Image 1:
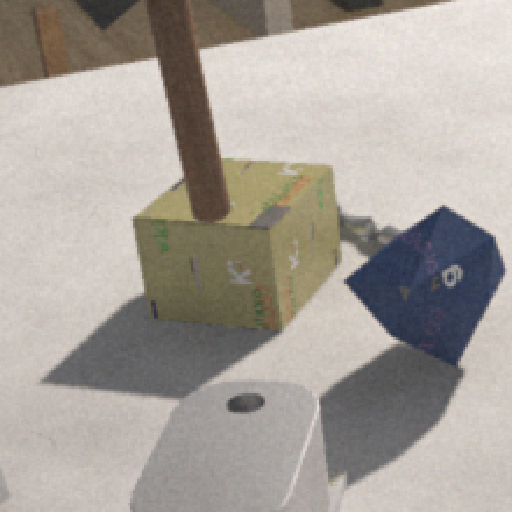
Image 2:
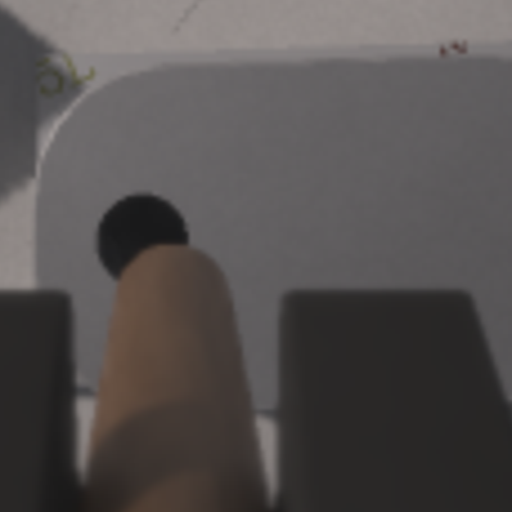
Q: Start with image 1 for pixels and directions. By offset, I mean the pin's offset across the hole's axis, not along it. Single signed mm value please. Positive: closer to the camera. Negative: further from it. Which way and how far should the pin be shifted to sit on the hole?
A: -3

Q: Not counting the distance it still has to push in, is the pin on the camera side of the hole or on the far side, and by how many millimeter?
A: On the camera side, 3 mm.

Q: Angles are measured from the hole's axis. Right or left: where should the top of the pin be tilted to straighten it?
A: right

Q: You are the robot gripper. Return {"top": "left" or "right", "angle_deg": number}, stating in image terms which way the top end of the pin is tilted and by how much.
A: {"top": "left", "angle_deg": 3}

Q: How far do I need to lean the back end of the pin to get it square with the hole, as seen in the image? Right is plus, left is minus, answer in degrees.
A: 3°

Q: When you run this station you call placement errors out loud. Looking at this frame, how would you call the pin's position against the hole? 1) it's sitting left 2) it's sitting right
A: 1

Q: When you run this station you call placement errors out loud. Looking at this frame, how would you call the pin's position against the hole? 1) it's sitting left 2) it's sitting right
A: 1
